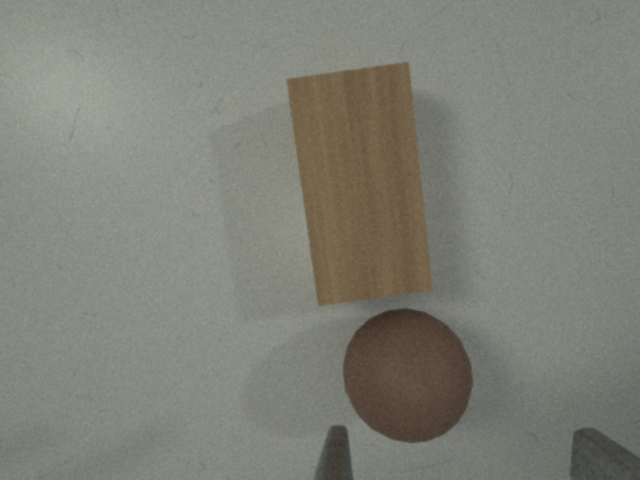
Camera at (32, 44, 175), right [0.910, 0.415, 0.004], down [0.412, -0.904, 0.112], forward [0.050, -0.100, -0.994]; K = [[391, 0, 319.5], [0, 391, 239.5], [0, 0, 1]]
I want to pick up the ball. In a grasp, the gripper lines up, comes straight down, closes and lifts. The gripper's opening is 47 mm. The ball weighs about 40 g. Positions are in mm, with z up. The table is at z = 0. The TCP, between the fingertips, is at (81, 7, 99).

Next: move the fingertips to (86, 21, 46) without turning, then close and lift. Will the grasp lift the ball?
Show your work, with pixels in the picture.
Open fingertips: (367, 324) and (505, 325)
Their height above the table: 46 mm
Way in: clear.
Between the pads: nothing. They close 6 mm short of it.
Answer: No

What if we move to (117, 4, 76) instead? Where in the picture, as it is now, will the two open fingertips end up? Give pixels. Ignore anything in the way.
(455, 455) and (626, 457)
